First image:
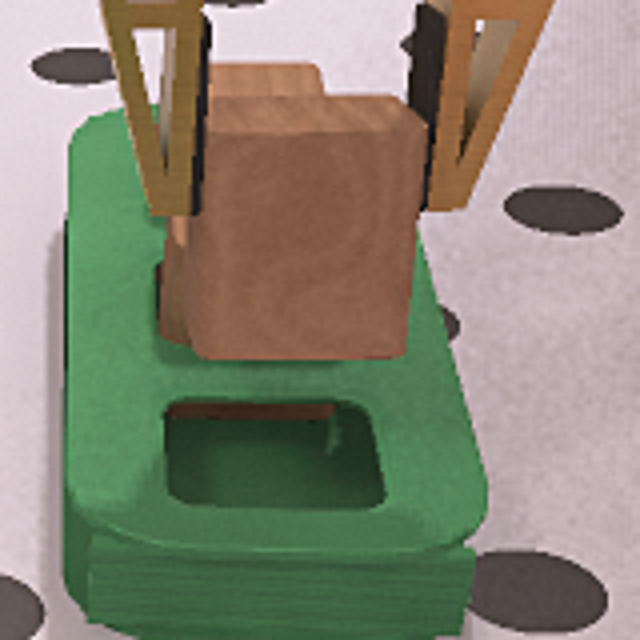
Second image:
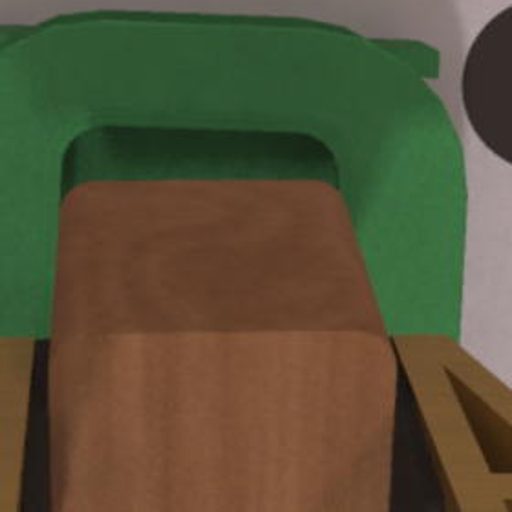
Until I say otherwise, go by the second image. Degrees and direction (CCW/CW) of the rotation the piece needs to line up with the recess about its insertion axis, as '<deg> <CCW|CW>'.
2 CW

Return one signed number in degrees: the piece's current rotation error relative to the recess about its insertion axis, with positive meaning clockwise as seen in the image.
-2

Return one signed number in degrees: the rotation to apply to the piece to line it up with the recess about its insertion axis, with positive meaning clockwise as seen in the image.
2

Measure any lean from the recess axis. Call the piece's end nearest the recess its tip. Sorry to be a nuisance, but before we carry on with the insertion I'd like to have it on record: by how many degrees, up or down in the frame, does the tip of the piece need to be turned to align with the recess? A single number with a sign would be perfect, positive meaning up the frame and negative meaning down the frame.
-13°

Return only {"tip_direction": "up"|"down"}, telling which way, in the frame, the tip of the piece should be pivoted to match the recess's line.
{"tip_direction": "down"}

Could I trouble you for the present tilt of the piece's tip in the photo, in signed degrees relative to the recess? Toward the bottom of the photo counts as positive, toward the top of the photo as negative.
-13°
